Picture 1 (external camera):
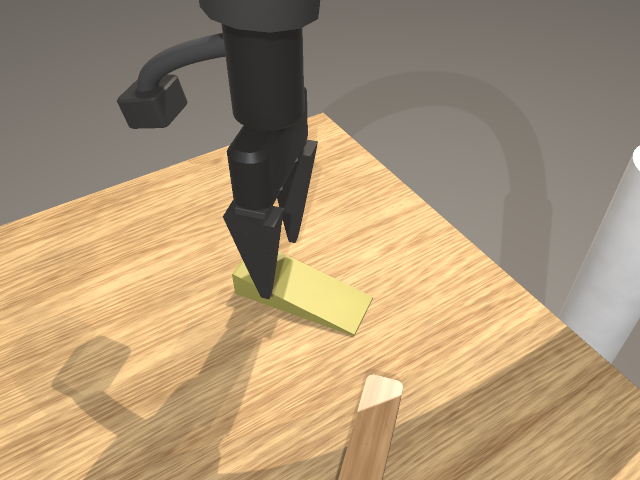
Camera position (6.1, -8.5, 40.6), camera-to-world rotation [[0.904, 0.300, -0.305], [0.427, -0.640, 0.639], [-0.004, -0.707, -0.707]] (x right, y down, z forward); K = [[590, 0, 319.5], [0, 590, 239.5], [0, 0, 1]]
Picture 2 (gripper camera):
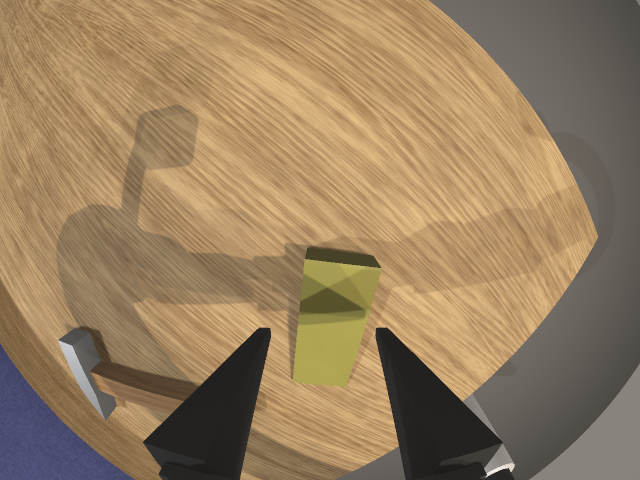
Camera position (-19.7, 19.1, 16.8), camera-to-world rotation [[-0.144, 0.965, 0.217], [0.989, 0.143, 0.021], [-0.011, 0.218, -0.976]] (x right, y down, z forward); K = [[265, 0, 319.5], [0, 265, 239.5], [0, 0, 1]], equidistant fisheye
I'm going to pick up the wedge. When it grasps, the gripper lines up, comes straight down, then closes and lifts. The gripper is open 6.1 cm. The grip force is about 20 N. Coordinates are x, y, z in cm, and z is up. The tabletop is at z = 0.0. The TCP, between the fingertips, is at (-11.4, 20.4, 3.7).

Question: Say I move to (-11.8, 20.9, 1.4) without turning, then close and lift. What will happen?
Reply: It's held firmly, and lifts cleanly.

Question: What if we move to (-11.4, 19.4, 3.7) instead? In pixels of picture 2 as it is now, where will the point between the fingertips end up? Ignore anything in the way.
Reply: (306, 330)
